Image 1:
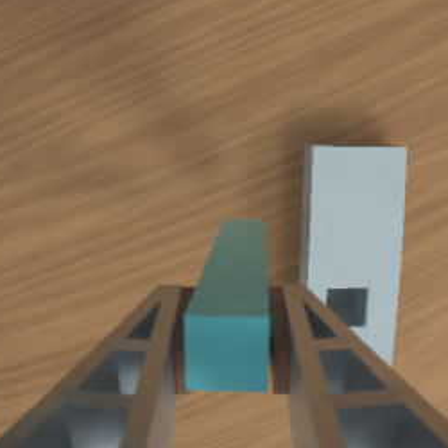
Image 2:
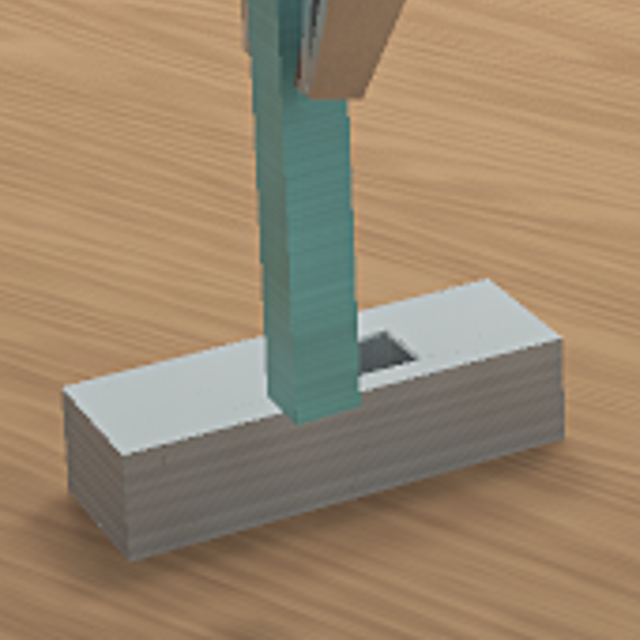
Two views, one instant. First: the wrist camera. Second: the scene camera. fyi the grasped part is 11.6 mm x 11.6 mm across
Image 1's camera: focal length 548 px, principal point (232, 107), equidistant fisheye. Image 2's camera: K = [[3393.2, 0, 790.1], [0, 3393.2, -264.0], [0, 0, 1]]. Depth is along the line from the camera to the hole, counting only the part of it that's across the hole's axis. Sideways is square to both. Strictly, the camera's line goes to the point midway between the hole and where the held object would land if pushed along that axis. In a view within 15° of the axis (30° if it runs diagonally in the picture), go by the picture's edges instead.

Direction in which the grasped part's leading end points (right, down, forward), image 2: [0.00, 0.95, 0.31]
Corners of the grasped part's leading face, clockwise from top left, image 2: (267, 396), (330, 377), (361, 406), (297, 425)
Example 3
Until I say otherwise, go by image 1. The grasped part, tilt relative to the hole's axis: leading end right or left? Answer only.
Right
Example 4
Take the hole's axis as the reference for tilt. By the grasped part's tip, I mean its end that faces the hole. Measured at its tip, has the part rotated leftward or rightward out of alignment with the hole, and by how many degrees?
Rightward, 2°
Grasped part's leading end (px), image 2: (314, 401)
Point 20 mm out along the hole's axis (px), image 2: (364, 250)
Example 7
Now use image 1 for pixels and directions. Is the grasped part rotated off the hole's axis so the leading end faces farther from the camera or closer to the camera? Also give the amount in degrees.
Farther, 2°
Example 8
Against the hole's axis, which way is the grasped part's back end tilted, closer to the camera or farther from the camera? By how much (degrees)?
Closer, 2°
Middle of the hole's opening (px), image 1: (346, 307)
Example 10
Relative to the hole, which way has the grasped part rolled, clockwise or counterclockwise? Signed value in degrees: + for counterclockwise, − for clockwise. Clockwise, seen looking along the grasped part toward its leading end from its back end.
+1
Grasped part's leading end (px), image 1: (243, 239)
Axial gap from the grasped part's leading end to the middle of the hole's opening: 11.5 mm
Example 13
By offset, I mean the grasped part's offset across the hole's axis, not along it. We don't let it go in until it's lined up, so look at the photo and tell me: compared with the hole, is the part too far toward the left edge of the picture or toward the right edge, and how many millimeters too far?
Toward the left edge, 20.9 mm
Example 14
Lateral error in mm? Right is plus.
-20.9 mm
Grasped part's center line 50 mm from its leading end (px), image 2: (301, 126)
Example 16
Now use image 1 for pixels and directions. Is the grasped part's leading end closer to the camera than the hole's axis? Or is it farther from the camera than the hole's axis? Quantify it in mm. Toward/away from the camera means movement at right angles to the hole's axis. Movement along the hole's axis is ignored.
Closer, 35.9 mm
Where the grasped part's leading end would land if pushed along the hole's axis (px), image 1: (243, 231)
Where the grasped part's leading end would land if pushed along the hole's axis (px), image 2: (317, 464)
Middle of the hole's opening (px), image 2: (368, 353)
